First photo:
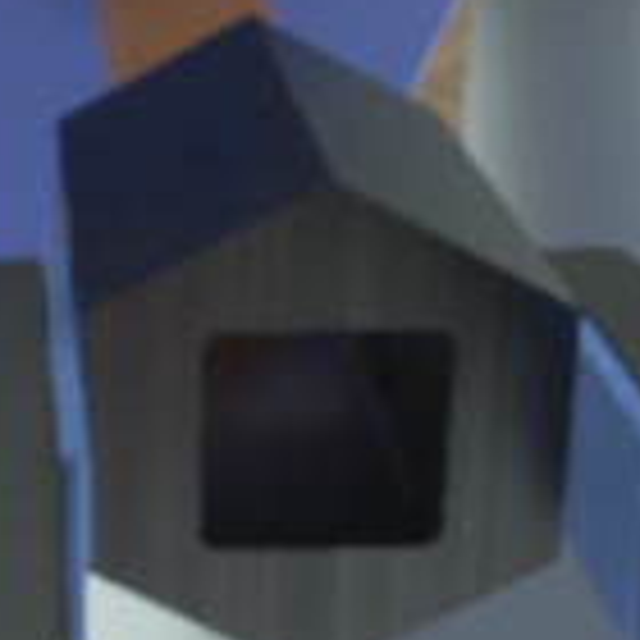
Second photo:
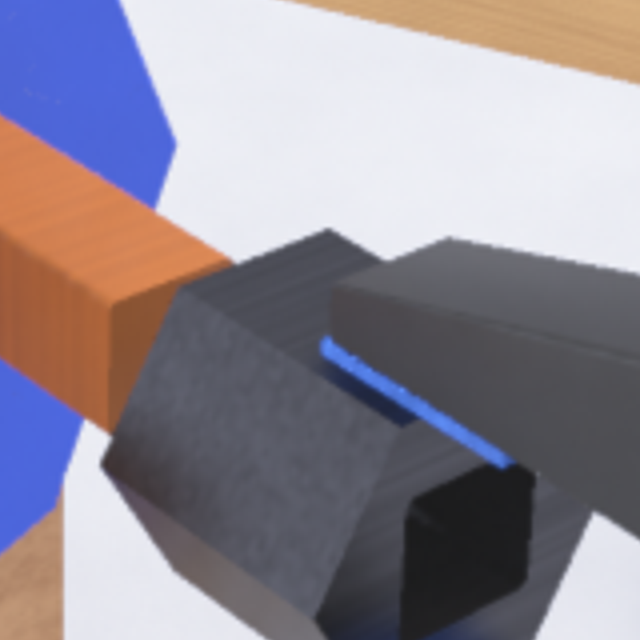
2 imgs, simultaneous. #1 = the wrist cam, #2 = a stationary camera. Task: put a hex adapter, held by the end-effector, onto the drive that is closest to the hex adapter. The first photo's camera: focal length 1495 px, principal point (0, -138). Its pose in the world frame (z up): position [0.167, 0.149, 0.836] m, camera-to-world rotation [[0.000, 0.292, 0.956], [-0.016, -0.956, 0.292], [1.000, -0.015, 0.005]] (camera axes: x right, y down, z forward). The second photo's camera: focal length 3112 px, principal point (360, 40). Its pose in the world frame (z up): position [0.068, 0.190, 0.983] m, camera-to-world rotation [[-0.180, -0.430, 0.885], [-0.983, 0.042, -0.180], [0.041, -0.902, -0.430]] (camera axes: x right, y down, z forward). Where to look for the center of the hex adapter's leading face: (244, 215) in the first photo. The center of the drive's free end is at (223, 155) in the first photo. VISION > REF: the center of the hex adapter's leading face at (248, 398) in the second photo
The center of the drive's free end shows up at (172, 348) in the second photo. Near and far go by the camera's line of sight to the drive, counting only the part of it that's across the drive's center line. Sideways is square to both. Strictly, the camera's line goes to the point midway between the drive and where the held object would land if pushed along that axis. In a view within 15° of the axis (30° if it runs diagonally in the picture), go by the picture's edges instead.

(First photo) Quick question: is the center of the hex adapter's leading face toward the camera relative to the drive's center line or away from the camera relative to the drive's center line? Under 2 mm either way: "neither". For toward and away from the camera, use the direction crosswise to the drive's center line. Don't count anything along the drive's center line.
neither
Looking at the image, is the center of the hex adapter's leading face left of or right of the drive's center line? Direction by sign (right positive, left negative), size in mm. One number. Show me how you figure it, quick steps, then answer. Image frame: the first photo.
Leading end at (244, 215), drive at (223, 155)
Gap along the axis ≈ 9.6 mm
Pushed straight on, it lands at (223, 155)
Its miss has a component of 0.0 px right
Scale that way ≈ 13.45 px/mm
Offset = 0.0 / 13.45 = 0.0 mm
Answer: 0.0
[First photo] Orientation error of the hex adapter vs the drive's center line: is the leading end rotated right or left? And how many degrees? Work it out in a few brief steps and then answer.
Leading end at (244, 215)
20 mm back along its center line: (305, 386)
If it were straight, that would be at (305, 386)
The difference has a component of 0.0 px left
At about 18.12 px/mm, that's 0.0 / 18.12 = 0.0 mm
Its rear end leans asin(0.0 / 20) = 0° that way
Answer: 0°
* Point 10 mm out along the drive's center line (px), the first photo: (245, 218)
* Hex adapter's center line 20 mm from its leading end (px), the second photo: (422, 513)
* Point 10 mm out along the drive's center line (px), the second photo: (252, 401)
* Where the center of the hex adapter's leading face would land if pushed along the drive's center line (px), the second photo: (172, 348)
